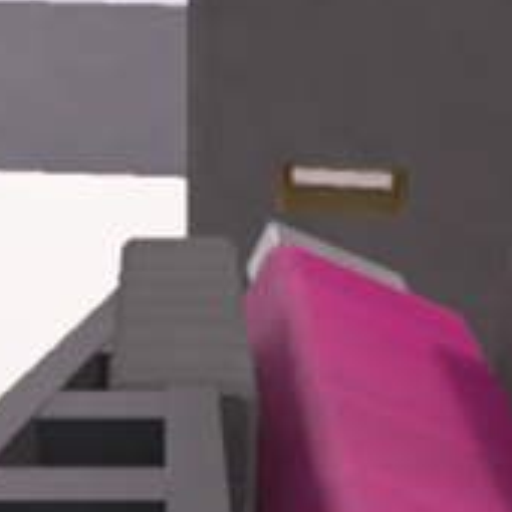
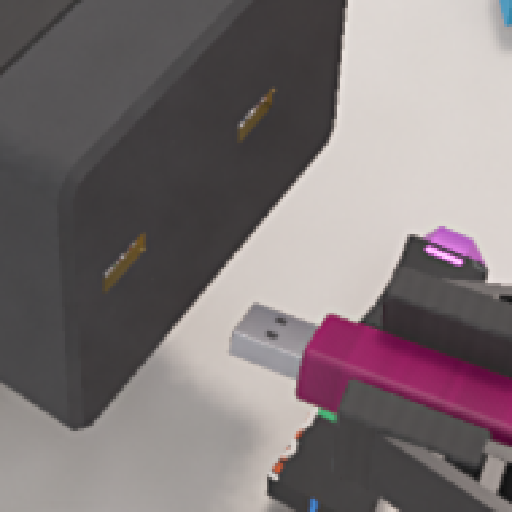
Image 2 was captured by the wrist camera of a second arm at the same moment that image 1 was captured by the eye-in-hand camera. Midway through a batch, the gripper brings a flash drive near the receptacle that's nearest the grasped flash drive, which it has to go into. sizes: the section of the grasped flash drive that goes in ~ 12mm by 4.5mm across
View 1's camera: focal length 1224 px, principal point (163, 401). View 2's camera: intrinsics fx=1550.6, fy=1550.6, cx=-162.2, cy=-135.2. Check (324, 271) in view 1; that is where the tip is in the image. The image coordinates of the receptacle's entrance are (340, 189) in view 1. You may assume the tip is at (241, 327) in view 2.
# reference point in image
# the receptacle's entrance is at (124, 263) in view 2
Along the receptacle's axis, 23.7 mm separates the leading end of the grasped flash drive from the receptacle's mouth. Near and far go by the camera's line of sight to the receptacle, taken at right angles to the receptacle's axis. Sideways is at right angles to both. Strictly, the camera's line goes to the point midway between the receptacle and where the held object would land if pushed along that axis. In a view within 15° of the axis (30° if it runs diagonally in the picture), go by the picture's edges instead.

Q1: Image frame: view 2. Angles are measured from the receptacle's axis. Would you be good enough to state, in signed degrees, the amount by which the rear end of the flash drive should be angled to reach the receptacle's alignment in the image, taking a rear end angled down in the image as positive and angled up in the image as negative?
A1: +9.4°

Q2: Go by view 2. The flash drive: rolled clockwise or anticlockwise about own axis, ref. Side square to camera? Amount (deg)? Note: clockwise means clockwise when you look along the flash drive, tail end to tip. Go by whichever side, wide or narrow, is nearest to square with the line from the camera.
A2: 30.7° anticlockwise

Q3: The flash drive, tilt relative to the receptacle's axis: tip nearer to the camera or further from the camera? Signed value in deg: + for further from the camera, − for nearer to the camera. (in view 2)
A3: -5.3

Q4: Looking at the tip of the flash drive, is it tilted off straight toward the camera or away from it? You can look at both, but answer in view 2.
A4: Toward

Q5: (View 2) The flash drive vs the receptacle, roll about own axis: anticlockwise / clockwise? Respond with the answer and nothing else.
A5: clockwise

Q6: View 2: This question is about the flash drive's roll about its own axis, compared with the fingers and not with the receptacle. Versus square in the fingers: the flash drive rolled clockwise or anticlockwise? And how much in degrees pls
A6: 23.6° clockwise

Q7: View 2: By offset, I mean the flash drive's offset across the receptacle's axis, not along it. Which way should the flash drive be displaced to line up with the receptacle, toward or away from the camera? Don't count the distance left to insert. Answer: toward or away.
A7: away

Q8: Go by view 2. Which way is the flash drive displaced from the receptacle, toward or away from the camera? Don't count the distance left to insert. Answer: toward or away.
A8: toward
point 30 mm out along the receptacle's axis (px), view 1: (316, 312)
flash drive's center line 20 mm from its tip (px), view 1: (359, 380)
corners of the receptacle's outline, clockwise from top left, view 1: (278, 161), (407, 168), (402, 217), (276, 210)
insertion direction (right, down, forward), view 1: [0.19, -0.47, 0.86]
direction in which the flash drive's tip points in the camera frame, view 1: [0.00, -0.46, 0.89]
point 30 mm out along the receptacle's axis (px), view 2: (274, 350)
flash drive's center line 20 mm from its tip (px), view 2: (359, 372)
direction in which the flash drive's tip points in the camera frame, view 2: [-0.84, -0.22, 0.49]
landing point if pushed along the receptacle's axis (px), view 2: (124, 259)
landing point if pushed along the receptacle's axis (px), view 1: (342, 180)

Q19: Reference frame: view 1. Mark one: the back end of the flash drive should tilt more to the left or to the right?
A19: left

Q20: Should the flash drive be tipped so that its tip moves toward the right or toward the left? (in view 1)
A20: Its tip should move toward the right.

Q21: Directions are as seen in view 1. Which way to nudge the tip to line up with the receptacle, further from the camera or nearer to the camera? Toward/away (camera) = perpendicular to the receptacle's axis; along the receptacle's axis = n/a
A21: further

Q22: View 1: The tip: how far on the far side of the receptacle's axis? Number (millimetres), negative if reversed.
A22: -0.9
